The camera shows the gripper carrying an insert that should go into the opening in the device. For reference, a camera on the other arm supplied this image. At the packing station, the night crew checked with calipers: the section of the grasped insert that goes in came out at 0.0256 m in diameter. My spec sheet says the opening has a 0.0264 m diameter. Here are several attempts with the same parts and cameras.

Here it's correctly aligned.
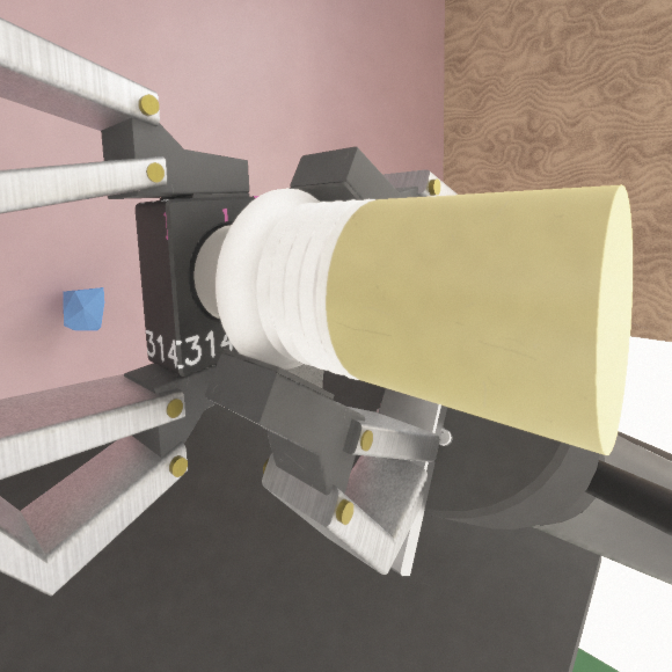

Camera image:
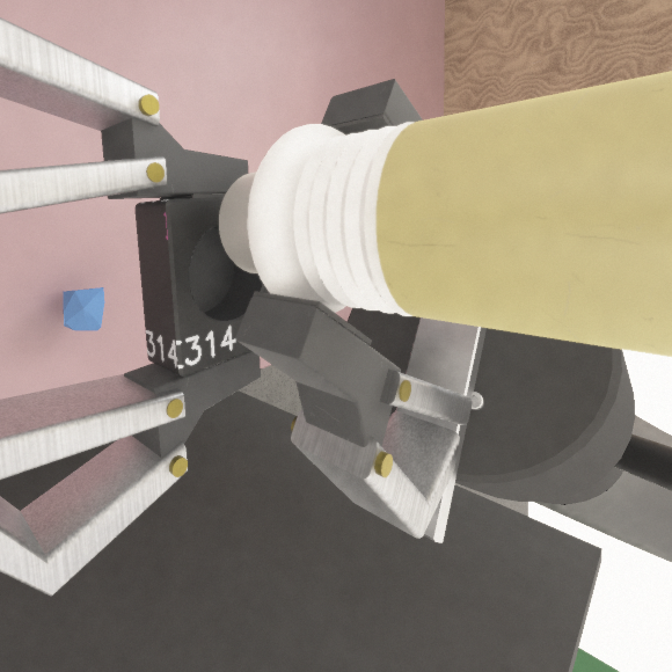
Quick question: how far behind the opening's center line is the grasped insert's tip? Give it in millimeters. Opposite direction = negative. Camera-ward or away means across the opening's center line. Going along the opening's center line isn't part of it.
0.6
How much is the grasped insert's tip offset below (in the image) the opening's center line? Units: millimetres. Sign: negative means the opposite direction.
-13.2
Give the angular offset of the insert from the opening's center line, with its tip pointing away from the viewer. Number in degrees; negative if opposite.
0
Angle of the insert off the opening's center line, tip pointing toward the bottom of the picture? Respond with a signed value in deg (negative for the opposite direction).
0
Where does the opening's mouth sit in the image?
(231, 272)

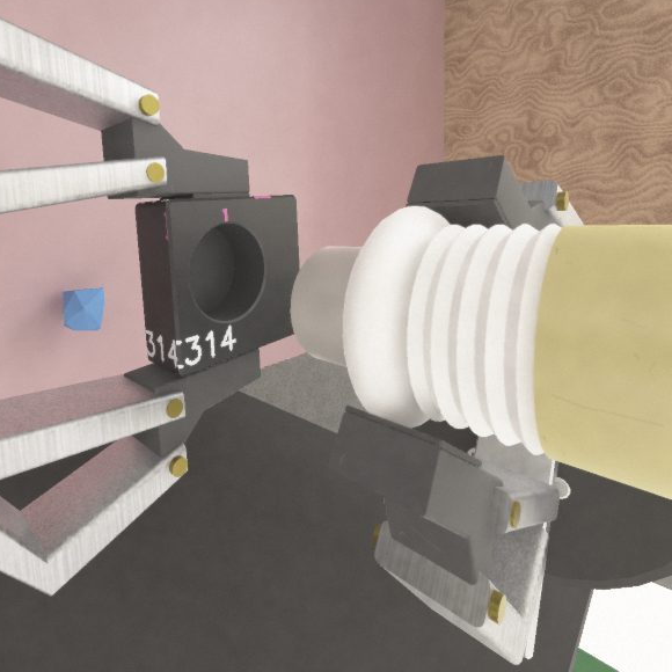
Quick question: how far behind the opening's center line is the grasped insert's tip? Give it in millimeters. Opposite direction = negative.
5.9
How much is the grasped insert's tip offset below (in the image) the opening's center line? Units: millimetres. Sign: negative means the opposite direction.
4.0
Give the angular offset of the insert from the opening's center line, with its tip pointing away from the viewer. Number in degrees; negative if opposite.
0
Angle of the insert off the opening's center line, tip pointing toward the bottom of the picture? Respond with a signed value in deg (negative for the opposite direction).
0
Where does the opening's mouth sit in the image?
(231, 272)

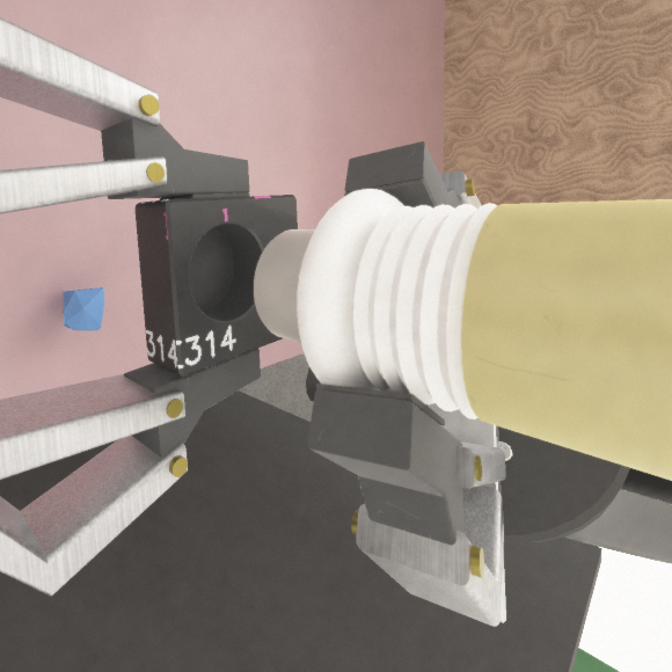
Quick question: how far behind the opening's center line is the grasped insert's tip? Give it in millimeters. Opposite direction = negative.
1.8
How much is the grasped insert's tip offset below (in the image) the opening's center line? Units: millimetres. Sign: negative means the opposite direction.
0.9
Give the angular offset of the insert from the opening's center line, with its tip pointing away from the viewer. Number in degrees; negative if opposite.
-1
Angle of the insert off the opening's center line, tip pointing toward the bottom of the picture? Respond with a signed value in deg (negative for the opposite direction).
0
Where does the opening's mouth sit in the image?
(231, 272)

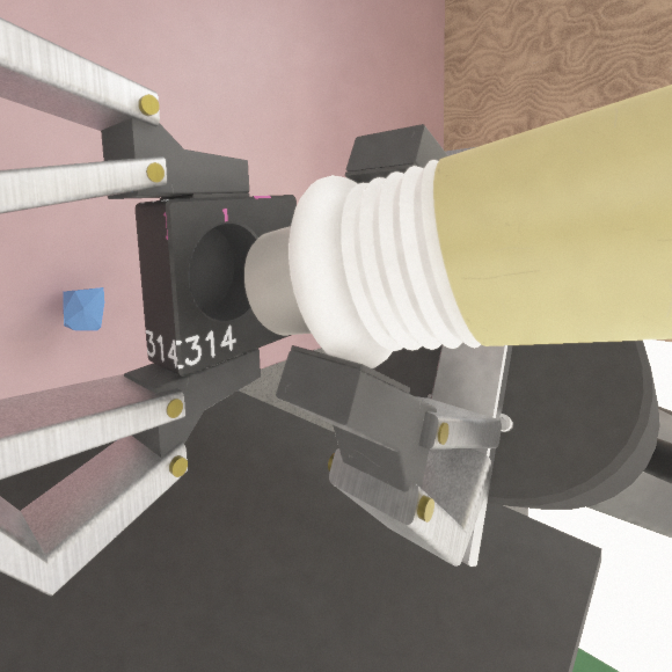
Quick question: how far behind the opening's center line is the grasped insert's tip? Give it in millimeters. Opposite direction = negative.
3.3
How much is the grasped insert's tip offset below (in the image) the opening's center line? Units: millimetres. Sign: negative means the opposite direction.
1.4
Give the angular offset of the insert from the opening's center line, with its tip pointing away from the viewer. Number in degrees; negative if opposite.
-5
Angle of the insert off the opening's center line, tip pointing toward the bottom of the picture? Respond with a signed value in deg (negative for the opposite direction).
14
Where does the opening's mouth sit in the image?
(231, 272)

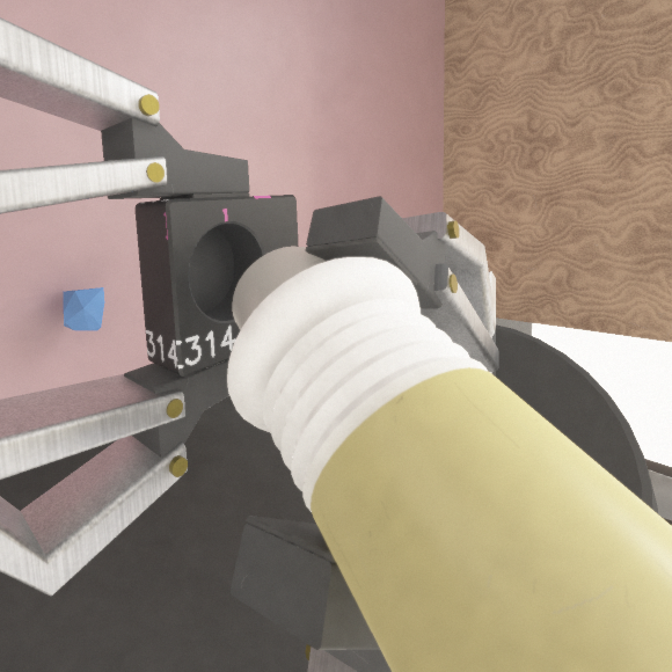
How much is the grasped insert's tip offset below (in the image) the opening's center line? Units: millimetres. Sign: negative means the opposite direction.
3.1
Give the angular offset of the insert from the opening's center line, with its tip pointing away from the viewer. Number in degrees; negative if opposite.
12
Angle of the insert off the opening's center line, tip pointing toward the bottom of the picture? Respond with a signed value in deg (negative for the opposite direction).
-29
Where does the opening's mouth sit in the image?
(231, 272)

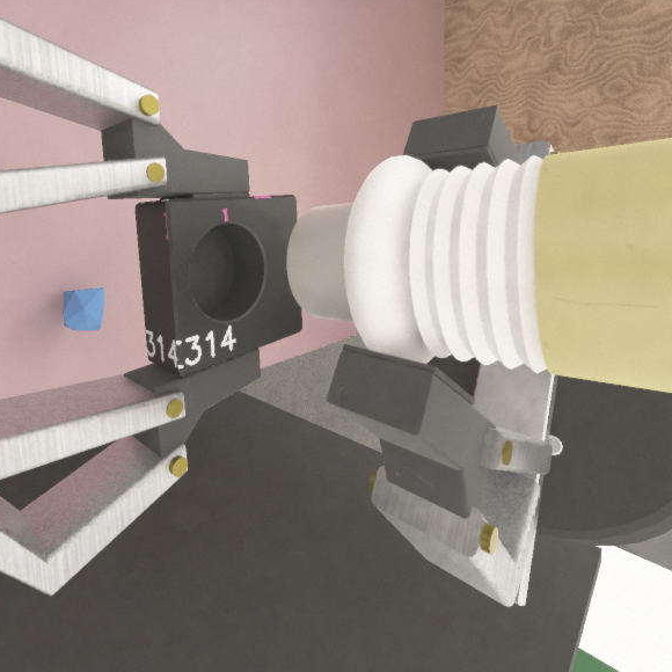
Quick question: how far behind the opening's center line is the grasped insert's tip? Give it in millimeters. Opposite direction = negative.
4.6
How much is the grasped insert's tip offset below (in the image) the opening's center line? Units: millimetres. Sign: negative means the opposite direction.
-4.6
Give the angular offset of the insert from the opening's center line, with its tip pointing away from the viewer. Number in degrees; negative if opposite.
-4
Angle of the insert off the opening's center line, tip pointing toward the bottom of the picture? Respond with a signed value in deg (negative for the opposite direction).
3
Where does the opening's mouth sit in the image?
(231, 272)
